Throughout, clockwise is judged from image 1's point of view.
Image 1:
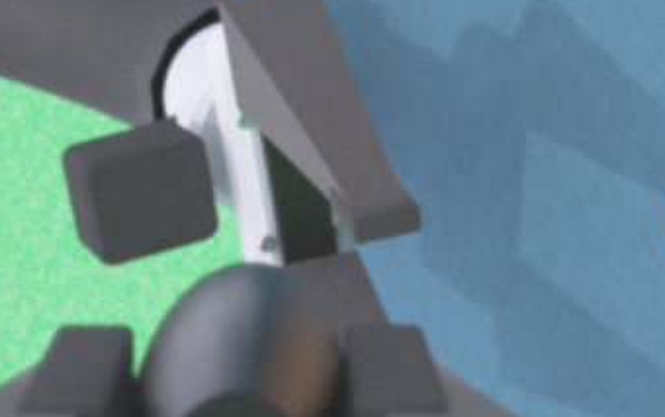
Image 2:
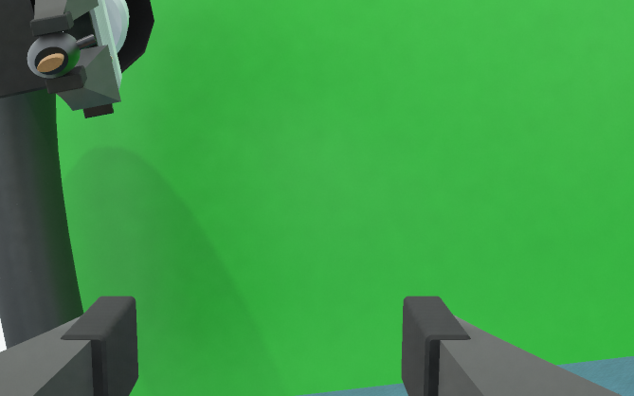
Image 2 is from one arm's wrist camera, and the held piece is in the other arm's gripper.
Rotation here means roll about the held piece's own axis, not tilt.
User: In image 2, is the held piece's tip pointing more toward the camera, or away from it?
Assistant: toward
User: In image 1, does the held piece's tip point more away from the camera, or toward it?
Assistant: away
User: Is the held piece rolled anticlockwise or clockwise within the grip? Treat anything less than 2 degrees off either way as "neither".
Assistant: clockwise
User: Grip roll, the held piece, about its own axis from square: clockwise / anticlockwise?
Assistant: clockwise
